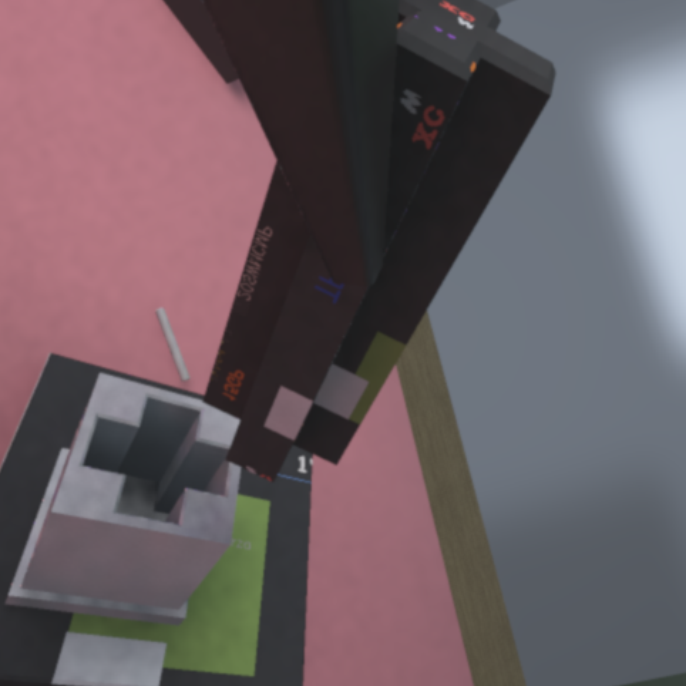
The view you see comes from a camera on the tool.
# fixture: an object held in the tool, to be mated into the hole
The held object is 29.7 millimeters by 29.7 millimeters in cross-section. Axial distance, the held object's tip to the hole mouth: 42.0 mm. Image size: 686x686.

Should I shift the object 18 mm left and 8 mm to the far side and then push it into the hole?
Not yet. Tilt the object's tail end 8° right and 2° to the far side, pivoting on its leading end. Roll it 19° counterclockwise, as seen from its tail end. Then make that move, and push it straight in.
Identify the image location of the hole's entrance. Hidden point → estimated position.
[163, 455]
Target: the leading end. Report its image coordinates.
[278, 420]
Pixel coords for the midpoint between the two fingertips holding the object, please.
[391, 217]
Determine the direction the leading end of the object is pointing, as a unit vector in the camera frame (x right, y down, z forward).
[-0.40, 0.67, 0.62]
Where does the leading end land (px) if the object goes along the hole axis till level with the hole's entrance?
[211, 514]
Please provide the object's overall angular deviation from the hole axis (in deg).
8°
